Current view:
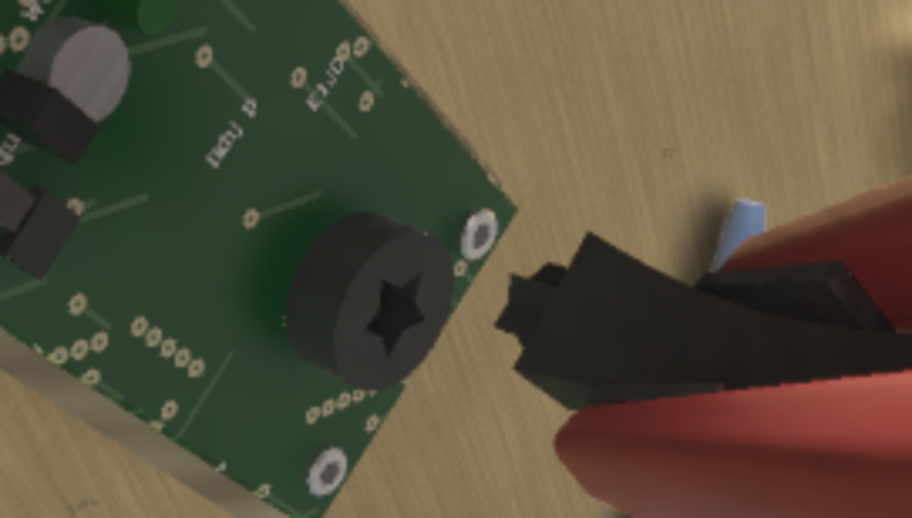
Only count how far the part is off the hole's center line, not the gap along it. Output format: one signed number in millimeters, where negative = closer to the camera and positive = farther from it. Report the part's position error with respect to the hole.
-6.0

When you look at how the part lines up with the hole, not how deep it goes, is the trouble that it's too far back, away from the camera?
No

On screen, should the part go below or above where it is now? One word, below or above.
below

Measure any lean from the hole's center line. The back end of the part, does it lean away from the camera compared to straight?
No

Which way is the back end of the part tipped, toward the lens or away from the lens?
Toward the lens

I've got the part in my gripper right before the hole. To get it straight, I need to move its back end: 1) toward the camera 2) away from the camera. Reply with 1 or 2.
2

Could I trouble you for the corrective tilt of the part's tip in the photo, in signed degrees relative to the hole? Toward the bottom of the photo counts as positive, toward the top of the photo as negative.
-2.6°

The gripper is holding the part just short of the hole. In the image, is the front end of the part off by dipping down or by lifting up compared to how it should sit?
down
